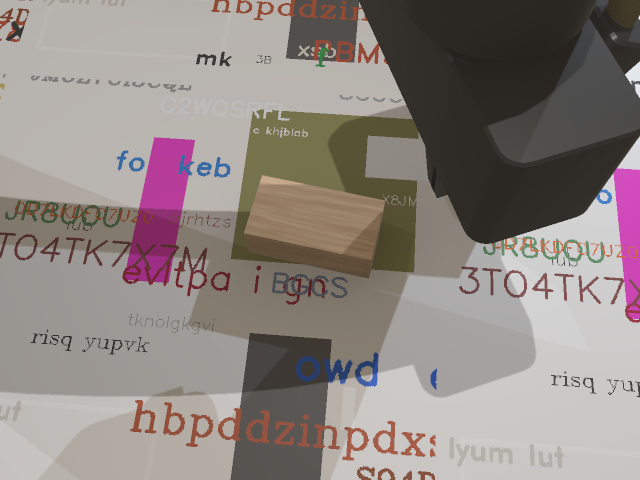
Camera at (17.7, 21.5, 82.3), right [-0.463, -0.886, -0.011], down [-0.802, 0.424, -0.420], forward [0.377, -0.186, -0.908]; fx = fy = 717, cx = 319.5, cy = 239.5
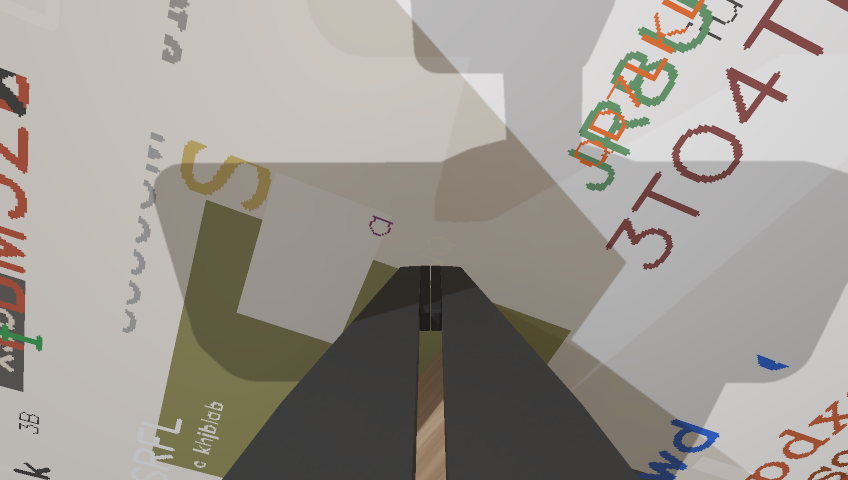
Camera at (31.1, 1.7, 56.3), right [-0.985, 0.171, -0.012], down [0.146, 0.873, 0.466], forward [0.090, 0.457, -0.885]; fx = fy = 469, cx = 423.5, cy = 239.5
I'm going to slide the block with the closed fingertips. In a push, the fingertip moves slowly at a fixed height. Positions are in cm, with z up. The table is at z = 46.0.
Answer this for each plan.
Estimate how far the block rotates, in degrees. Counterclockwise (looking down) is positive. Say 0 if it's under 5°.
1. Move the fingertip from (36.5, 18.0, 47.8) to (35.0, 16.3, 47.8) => 0
